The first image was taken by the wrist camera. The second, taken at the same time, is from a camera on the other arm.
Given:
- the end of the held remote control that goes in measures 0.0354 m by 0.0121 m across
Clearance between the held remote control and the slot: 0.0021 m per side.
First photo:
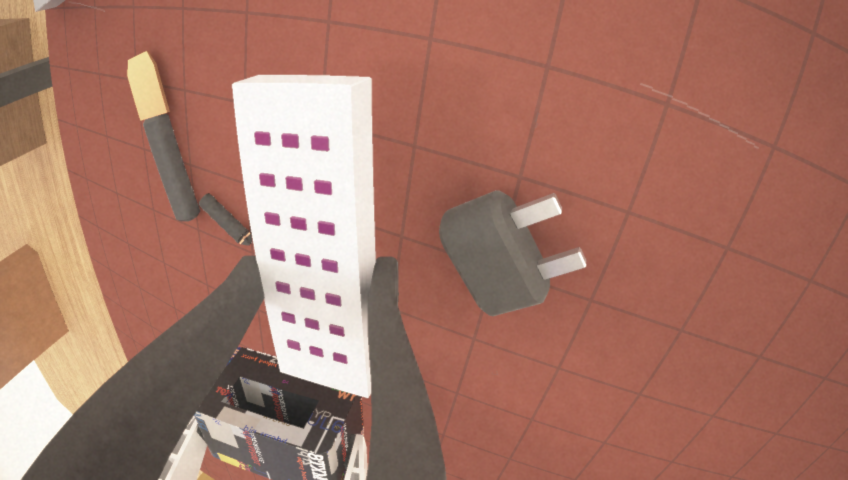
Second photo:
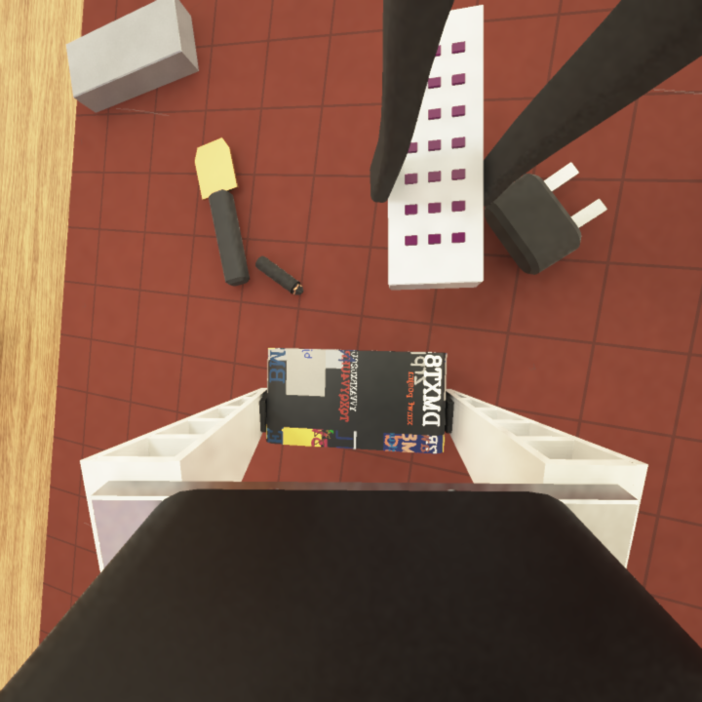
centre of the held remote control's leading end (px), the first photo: [329, 374]
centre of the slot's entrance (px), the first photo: [269, 401]
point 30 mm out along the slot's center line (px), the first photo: [256, 350]
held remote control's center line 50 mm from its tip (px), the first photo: [314, 258]
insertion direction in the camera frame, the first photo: [-0.05, 0.87, 0.49]
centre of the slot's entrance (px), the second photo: [357, 350]
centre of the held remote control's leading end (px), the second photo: [433, 286]
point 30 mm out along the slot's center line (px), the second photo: [359, 277]
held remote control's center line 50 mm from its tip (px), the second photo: [433, 162]
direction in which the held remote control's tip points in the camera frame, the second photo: [0.00, 1.00, 0.01]
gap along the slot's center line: 26.7 mm
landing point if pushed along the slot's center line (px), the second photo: [431, 352]
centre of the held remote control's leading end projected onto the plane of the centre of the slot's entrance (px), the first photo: [335, 419]
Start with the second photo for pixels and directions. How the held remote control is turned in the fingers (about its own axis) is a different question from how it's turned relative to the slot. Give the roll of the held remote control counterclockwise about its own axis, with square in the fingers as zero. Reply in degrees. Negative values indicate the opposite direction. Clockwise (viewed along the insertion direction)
-17
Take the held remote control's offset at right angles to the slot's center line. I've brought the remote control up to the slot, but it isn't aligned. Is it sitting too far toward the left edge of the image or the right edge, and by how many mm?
The right edge, 30.0 mm
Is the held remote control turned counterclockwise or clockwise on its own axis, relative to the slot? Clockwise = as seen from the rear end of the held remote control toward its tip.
clockwise
